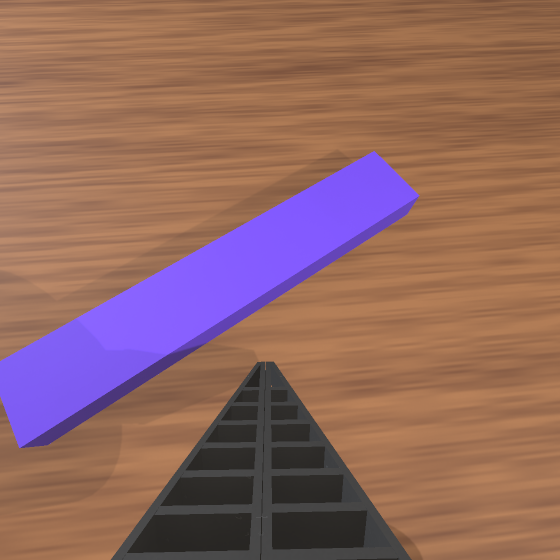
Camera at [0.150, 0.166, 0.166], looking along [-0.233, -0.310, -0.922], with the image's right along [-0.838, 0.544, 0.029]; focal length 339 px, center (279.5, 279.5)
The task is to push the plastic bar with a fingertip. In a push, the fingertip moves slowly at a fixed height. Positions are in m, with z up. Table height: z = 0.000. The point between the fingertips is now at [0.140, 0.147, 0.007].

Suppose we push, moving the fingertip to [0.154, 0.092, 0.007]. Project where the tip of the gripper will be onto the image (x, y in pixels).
[182, 292]

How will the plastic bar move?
It slides, and turns clockwise by about 15° (seen from above).

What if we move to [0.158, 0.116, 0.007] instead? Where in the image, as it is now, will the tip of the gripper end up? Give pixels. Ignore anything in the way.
[199, 336]

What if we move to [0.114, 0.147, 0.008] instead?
[312, 341]

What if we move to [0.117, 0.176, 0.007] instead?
[343, 398]

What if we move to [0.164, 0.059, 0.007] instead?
[137, 252]

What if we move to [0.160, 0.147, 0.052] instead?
[210, 386]
